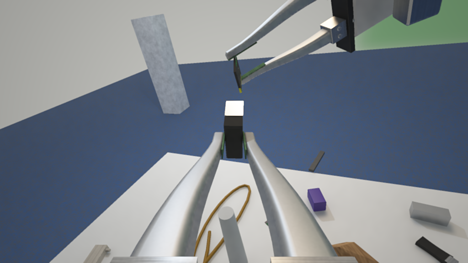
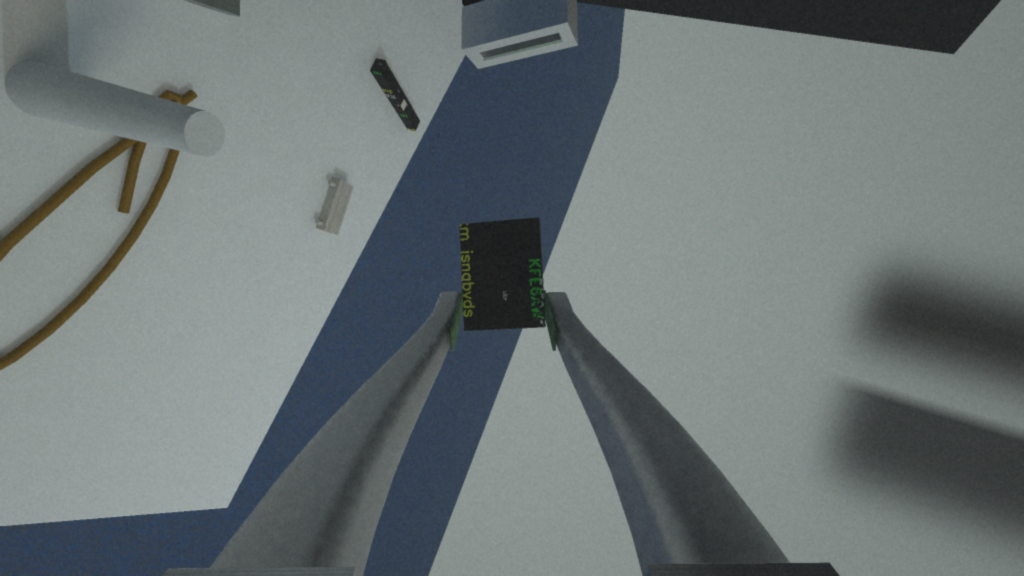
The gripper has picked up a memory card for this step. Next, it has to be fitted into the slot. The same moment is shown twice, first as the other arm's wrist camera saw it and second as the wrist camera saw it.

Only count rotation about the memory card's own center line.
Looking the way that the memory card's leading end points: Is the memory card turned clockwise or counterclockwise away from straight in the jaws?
Counterclockwise

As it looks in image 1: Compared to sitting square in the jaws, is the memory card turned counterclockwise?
No
